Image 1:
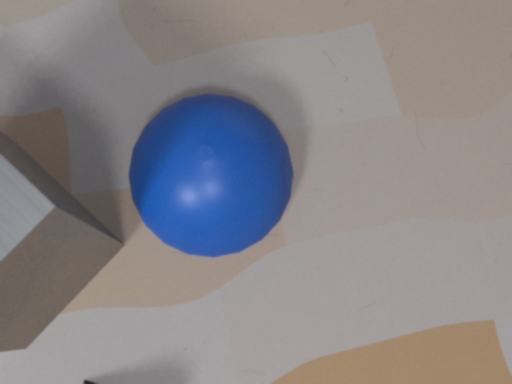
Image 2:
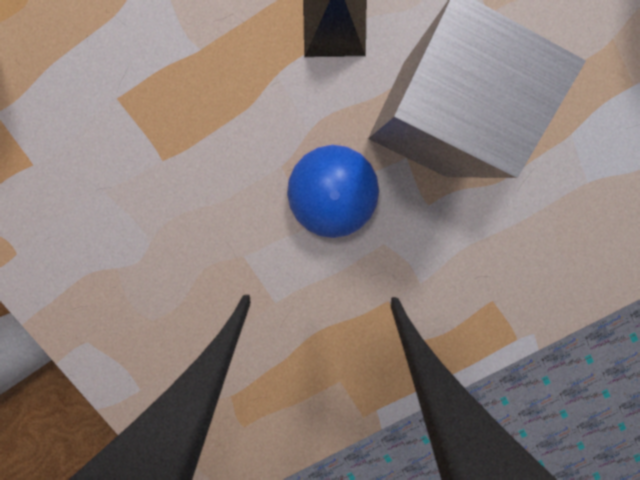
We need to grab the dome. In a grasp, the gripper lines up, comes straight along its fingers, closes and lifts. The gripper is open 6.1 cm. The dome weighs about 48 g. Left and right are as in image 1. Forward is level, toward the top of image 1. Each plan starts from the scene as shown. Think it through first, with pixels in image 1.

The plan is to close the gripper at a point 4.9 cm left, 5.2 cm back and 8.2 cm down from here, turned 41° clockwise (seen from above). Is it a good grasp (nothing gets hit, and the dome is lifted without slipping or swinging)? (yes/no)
Open fingertips: (90, 135) and (168, 272)
Their height above the table: 2.2 cm
Way in: clear.
Between the pads: nothing. They close 0.4 cm to the side of it.
Answer: no

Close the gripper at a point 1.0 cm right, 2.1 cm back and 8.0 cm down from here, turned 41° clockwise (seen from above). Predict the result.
Open fingertips: (247, 56) and (330, 186)
Their height above the table: 2.3 cm
Way in: clear.
Between the pads: nothing. They close 0.8 cm short of it.
Answer: The fingers miss it, and close on air.
